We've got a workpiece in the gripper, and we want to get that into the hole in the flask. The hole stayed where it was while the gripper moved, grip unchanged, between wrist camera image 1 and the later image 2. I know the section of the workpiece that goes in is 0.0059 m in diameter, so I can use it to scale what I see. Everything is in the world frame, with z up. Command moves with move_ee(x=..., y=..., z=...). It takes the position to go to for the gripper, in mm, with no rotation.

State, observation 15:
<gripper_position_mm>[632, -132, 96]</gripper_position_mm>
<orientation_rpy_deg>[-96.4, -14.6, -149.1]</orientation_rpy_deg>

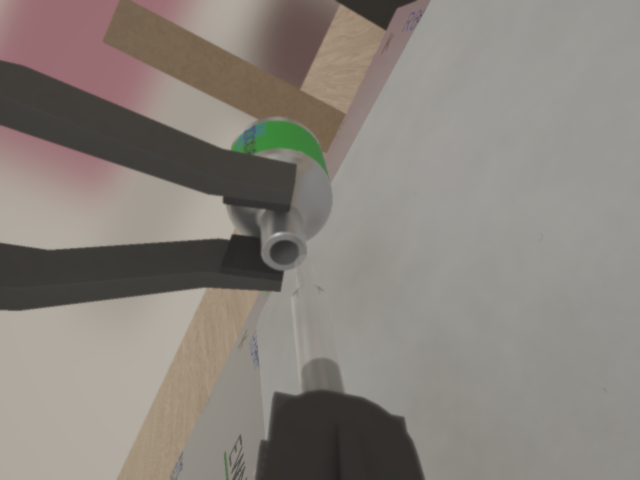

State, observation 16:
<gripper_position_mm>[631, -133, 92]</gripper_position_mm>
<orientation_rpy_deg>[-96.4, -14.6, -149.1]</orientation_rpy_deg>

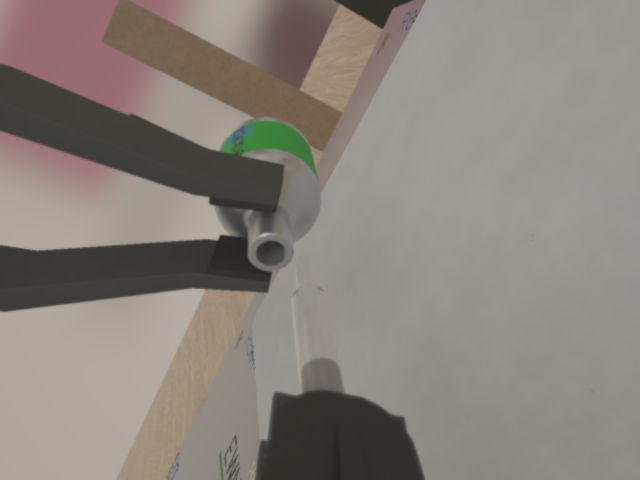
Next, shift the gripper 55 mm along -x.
move_ee(x=576, y=-133, z=92)
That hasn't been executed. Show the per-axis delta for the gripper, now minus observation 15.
[-1, -1, -4]
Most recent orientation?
[-96.4, -14.6, -149.1]
